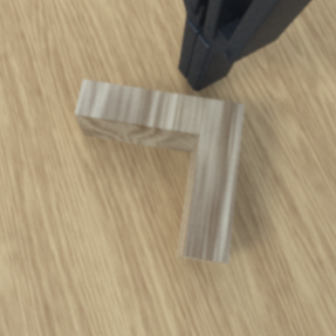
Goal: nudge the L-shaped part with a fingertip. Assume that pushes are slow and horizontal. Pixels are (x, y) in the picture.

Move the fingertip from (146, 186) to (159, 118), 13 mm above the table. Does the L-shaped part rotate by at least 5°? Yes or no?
Yes
